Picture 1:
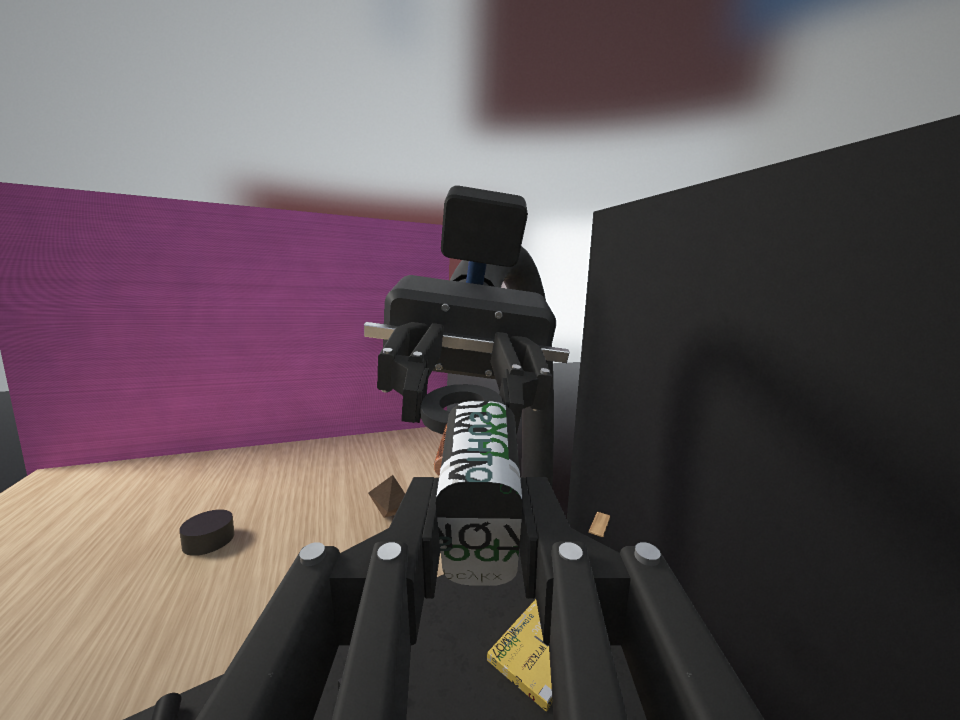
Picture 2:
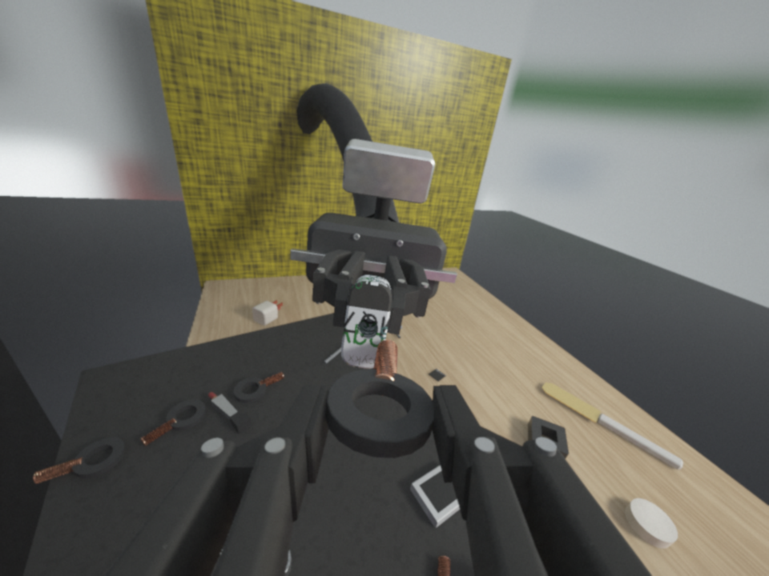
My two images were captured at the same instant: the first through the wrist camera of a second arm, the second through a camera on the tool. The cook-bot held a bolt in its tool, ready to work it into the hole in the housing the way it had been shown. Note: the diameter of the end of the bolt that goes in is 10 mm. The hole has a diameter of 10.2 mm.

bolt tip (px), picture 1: [447, 468]
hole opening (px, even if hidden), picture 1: [478, 453]
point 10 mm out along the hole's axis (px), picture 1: [479, 433]
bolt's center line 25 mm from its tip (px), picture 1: [457, 428]
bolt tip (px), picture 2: [387, 348]
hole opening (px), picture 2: [367, 328]
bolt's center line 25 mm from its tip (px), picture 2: [384, 377]
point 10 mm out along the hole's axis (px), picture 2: [366, 334]
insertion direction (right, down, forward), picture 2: [-0.01, -0.14, 0.99]
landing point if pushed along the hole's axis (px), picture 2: [387, 347]
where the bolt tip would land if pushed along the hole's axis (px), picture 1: [447, 470]
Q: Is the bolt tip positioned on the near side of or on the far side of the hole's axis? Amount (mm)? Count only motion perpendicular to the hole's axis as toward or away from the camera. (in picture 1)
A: 8.8 mm to the far side
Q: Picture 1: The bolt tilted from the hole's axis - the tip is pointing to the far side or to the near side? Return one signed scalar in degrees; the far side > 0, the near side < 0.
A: -9
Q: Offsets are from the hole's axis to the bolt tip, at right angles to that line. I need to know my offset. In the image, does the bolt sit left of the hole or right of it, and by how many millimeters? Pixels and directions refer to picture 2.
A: Right of it, 10.0 mm
